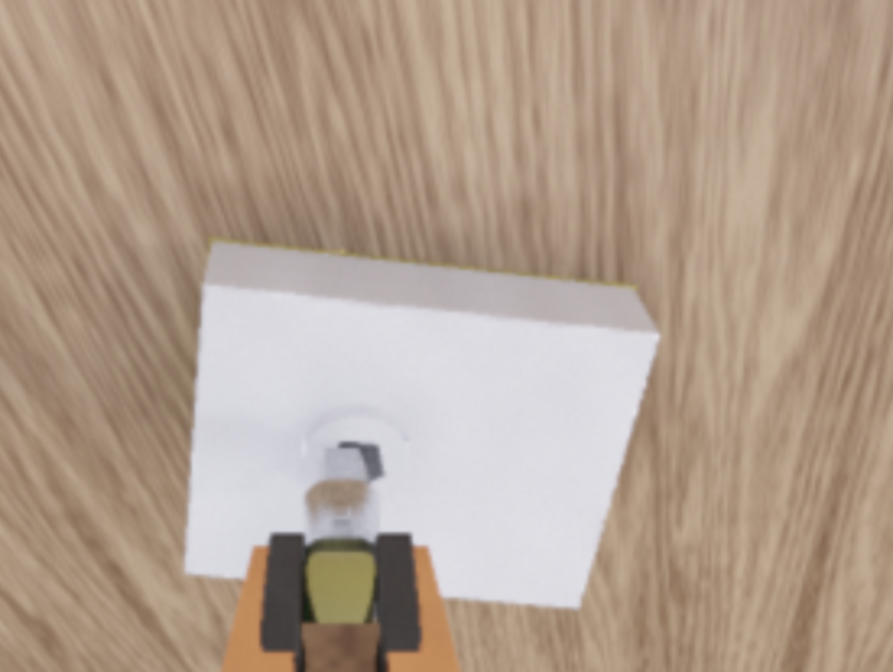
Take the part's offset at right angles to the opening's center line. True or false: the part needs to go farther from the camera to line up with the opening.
True
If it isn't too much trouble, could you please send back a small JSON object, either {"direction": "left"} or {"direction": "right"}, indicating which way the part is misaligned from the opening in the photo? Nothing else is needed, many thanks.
{"direction": "left"}
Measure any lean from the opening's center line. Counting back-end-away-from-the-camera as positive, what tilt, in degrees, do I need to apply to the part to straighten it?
2 degrees
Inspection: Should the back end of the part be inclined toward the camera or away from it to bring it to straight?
The back end should be inclined 2° away from the camera.
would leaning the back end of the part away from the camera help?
yes
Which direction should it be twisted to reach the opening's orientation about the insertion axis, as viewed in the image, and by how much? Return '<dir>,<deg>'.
clockwise,7
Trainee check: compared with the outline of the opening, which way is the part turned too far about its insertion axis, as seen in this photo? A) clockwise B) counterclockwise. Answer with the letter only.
B
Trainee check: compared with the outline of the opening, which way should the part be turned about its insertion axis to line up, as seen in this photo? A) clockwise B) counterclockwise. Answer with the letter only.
A
